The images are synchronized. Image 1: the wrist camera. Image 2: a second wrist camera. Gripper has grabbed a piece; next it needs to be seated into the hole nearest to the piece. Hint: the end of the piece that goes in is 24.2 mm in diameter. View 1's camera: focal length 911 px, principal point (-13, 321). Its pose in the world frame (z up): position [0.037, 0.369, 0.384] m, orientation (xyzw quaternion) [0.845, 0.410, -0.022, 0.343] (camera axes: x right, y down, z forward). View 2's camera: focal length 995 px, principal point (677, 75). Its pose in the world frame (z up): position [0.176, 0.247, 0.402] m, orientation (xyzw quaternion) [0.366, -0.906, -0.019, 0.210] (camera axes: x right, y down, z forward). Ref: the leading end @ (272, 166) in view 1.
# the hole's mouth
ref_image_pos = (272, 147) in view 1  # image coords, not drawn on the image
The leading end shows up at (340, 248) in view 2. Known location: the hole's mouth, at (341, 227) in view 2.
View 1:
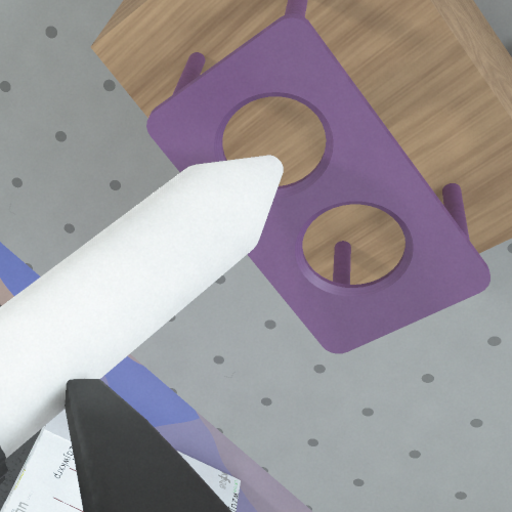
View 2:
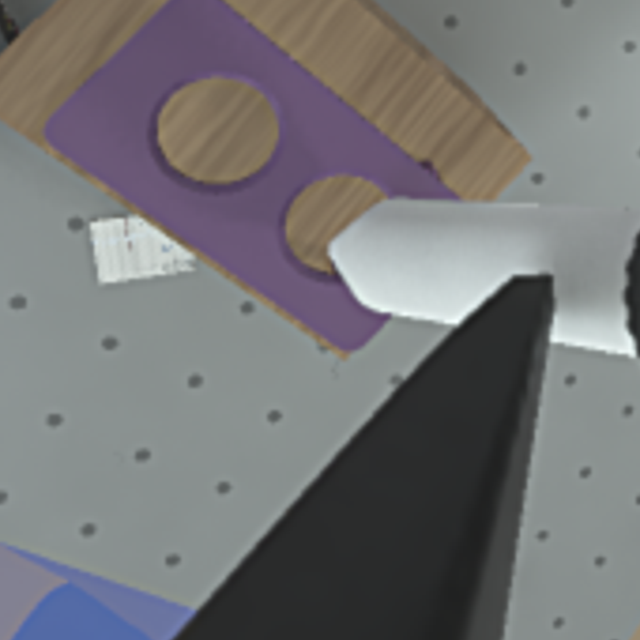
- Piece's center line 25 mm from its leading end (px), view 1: (207, 218)
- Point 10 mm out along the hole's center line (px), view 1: (269, 164)
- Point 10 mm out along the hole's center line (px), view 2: (344, 242)
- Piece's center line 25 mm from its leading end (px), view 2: (404, 255)
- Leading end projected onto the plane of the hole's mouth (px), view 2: (337, 230)
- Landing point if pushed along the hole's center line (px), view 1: (276, 145)
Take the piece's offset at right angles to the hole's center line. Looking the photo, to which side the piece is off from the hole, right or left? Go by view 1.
Right
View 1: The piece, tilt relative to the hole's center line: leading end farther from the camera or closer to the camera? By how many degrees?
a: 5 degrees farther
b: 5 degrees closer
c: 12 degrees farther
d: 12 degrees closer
d
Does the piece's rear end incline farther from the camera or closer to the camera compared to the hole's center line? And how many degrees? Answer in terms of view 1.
12 degrees farther
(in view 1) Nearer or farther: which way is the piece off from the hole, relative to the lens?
Nearer
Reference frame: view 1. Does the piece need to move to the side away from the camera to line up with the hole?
Yes
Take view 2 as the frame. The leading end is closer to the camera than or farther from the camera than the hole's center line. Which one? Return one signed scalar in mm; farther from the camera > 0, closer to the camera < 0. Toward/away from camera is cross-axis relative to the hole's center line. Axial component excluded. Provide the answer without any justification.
1
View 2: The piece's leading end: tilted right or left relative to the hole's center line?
Left
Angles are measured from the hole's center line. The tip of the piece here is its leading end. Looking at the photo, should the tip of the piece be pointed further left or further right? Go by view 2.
It should be pointed further right.
